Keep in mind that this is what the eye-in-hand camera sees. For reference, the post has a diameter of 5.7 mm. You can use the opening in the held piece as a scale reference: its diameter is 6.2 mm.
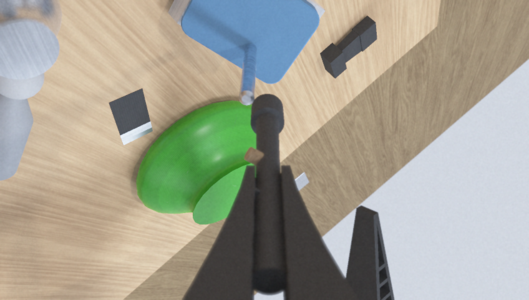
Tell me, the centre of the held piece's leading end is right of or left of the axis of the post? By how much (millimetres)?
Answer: right, 7.6 mm
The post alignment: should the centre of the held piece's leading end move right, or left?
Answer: left
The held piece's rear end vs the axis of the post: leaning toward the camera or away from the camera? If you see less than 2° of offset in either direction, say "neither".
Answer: neither
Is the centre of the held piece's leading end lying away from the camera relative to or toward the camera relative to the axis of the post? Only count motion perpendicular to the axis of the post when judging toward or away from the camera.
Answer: away
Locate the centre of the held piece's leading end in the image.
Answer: (267, 108)
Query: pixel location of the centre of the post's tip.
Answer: (246, 99)
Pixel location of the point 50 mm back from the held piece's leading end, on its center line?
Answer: (268, 190)
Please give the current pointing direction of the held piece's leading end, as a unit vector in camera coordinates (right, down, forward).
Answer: [0.00, -0.51, 0.86]
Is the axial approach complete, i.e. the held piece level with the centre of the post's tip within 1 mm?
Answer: yes
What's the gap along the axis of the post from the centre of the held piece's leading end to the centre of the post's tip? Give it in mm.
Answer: 0.1 mm
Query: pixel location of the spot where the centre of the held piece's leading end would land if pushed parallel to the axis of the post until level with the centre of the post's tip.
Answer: (267, 107)
